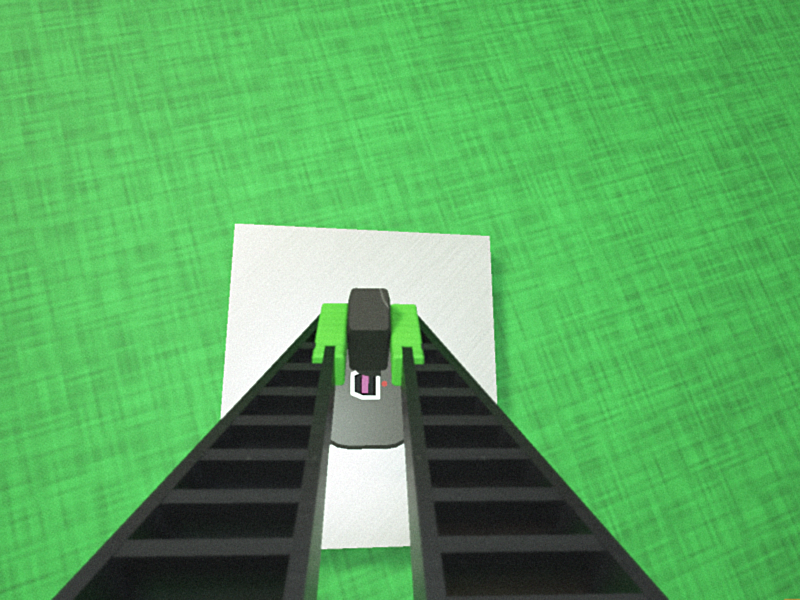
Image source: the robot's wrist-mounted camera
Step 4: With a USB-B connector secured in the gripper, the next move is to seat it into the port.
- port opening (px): [365, 383]
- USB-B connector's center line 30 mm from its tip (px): [369, 323]
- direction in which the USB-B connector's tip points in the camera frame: [-0.06, 0.44, 0.90]
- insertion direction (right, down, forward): [-0.14, 0.24, 0.96]
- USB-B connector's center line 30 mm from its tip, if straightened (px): [378, 348]
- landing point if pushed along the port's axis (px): [360, 375]
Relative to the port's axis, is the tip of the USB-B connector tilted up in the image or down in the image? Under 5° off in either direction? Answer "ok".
down
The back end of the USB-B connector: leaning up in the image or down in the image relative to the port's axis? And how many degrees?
up, 12°
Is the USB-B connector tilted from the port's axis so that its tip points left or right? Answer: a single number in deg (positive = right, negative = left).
5
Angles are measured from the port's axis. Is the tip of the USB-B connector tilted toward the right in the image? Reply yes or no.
yes
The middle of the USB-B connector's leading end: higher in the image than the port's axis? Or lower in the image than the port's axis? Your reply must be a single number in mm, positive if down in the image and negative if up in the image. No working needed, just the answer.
-3.0
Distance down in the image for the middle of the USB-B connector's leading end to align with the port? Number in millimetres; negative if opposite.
3.0
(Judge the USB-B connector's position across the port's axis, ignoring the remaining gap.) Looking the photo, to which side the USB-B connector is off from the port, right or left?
Left
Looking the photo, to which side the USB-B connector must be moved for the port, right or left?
Right
